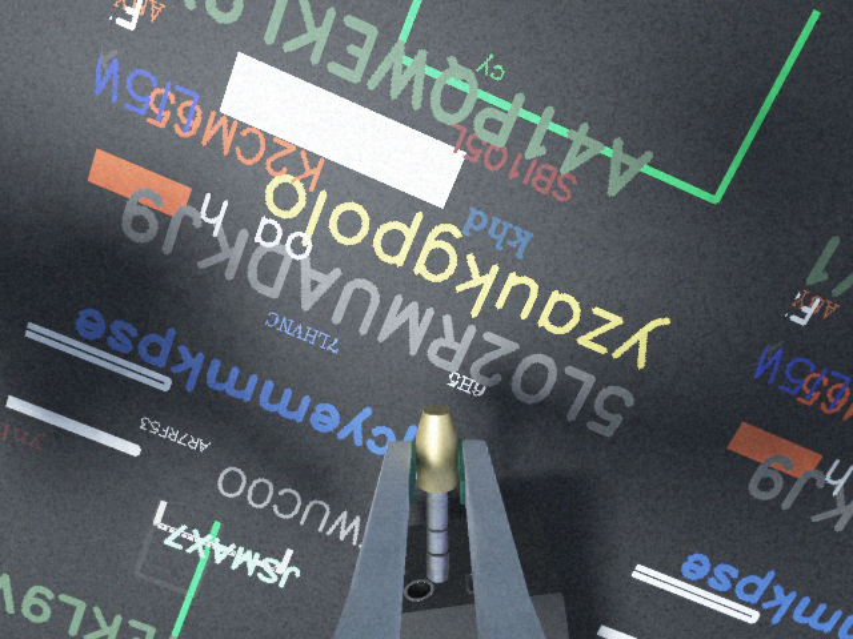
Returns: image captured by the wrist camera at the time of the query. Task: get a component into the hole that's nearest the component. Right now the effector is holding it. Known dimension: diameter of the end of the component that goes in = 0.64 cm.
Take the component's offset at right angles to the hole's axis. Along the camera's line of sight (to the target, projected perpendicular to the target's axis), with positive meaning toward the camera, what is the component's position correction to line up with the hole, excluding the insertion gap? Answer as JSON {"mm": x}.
{"mm": -2.1}

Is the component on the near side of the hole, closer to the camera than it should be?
Yes

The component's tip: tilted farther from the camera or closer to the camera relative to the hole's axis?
farther

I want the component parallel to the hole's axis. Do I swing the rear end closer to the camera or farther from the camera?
farther

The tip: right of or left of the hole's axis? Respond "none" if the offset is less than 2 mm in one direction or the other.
right

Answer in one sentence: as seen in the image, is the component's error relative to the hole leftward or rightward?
Its error is rightward.

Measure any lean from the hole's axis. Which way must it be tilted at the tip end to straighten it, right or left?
right

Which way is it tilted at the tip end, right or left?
left

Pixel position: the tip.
(438, 577)

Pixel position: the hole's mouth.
(418, 590)

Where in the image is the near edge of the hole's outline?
(420, 598)

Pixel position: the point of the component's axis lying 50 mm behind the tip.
(436, 413)

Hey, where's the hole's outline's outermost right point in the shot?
(430, 587)

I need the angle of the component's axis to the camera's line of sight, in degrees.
52°

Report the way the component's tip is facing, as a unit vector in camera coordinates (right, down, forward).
[0.01, 0.97, 0.25]

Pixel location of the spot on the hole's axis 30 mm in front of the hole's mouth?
(400, 496)

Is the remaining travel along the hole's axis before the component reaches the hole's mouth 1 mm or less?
no

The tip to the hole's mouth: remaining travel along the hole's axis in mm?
4.1 mm

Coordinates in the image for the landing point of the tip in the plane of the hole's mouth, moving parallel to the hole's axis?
(440, 590)

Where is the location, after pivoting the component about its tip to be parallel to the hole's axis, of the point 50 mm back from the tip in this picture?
(406, 414)

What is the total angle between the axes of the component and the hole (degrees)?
9°
